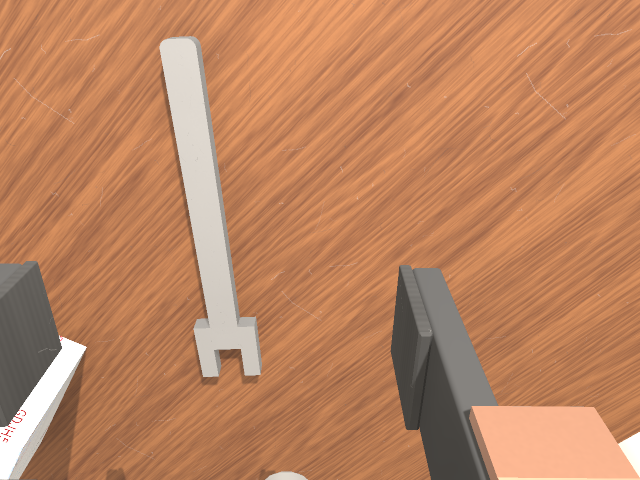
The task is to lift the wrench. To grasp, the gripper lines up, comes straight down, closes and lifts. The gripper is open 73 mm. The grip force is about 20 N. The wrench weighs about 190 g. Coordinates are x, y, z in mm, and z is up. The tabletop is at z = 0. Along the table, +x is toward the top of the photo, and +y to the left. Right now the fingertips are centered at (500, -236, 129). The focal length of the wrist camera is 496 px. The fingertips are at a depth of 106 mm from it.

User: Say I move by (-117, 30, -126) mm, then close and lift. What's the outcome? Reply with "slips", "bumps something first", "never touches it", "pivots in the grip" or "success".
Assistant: success

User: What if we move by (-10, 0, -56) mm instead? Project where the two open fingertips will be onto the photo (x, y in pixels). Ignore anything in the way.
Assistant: (142, 231) and (368, 234)

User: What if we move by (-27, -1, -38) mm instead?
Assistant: (136, 307) and (375, 309)

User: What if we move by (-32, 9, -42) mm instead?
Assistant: (110, 313) and (340, 315)

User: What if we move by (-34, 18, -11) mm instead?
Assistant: (37, 388) and (312, 390)

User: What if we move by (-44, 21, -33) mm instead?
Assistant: (70, 359) and (303, 361)

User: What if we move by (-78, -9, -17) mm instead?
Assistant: (169, 478) and (399, 479)
